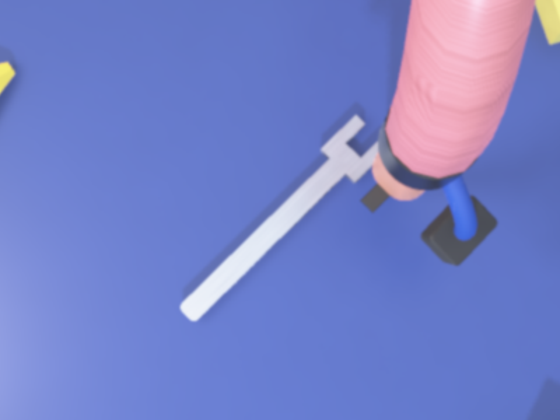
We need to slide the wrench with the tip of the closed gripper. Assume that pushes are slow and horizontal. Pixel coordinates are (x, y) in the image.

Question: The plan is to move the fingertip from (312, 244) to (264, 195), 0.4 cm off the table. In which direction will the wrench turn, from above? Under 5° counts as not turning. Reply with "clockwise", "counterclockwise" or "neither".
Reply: clockwise
